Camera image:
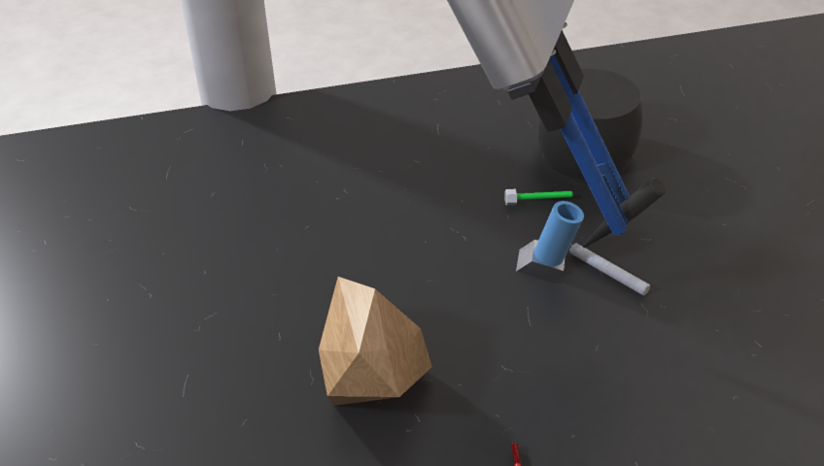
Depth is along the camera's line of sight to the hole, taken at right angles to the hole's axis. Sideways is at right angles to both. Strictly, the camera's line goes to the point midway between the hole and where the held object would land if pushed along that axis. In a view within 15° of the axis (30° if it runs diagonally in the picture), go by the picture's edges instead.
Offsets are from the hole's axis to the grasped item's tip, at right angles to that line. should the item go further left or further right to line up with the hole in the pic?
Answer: further left
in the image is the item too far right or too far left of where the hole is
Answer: too far right
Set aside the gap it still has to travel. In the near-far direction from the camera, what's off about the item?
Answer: It's too near the camera.
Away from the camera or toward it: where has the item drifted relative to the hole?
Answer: Toward it
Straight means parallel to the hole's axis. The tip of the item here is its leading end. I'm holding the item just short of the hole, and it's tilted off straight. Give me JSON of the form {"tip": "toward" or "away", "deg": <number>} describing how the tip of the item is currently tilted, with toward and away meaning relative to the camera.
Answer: {"tip": "away", "deg": 3}
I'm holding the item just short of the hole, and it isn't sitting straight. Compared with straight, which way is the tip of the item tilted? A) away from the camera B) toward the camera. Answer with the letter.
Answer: A
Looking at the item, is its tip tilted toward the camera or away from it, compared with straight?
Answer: away
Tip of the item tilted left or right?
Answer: Left
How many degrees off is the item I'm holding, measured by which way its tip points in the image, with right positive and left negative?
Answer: -19°
